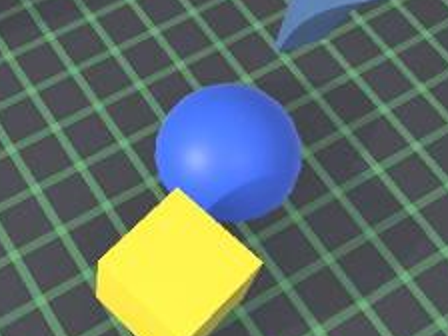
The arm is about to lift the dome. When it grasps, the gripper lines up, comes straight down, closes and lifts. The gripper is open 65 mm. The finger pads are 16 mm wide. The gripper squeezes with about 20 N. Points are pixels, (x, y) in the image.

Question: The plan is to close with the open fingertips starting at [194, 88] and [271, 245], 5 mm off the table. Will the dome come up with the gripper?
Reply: Yes.
